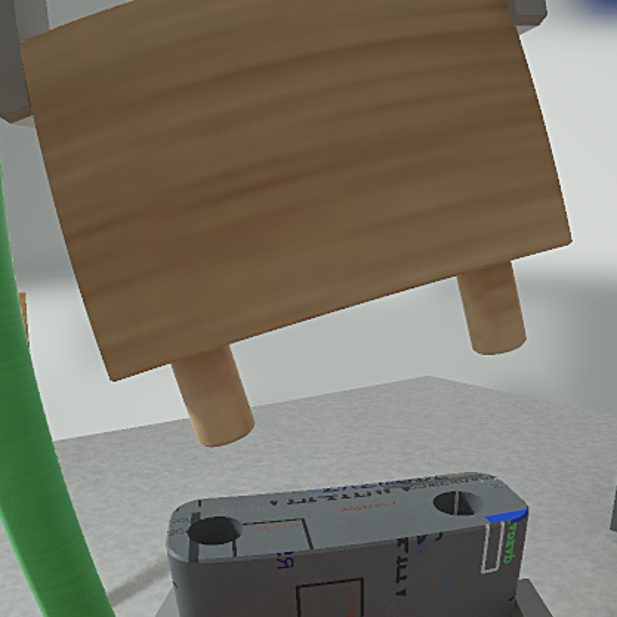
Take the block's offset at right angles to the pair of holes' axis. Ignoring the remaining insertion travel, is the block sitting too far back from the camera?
No.
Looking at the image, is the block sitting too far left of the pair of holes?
No
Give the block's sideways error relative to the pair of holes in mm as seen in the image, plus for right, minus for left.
+4.4 mm
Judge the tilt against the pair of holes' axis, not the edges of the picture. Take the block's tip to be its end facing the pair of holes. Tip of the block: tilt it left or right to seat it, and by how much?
Left by 15°
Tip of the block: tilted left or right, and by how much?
Right by 15°
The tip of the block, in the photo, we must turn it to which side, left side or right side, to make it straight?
left
